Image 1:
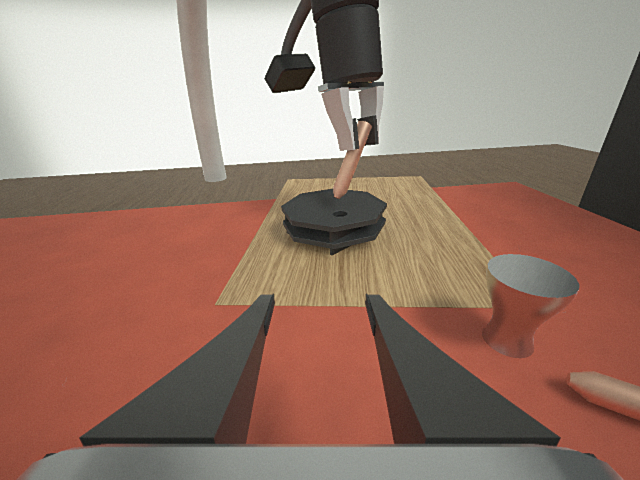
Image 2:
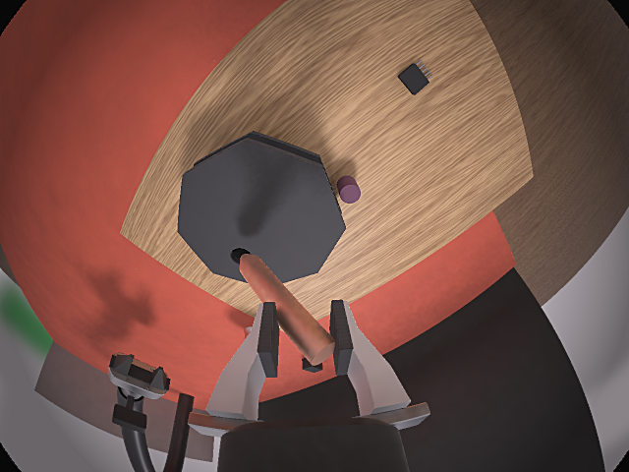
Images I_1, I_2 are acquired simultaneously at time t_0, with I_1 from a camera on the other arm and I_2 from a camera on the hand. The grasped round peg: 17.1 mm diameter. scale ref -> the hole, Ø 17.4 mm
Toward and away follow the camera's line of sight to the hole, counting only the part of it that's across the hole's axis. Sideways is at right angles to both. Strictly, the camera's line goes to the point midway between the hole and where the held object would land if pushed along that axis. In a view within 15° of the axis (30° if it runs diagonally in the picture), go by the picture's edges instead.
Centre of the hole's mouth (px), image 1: (339, 213)
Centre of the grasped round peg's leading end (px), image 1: (336, 198)
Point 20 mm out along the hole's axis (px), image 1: (339, 196)
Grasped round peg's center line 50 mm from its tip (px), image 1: (352, 157)
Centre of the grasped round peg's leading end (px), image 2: (244, 257)
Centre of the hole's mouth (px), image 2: (241, 256)
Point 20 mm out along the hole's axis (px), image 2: (236, 275)
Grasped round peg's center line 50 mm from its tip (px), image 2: (280, 303)
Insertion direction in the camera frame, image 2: [-0.06, -0.62, 0.78]
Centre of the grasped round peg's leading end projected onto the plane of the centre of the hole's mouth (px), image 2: (247, 245)
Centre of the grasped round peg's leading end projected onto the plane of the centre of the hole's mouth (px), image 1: (337, 209)

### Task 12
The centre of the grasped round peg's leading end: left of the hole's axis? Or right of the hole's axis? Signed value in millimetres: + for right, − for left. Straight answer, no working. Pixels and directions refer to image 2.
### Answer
2.7

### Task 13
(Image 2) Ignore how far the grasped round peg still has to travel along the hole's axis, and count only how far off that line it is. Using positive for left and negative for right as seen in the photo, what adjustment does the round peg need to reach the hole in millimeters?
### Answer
+2.7 mm

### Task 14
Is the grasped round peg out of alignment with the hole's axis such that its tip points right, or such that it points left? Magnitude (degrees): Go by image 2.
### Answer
Left, 31°

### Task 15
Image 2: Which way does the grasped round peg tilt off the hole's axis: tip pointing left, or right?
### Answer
Left

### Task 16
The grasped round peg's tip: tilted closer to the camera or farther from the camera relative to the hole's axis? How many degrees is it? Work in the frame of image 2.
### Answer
Farther, 16°

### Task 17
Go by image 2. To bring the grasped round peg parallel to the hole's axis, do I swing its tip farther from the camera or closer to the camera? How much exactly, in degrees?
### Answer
Closer, 16°

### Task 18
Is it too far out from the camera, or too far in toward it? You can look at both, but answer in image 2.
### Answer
Too far in toward the camera, 13.6 mm.
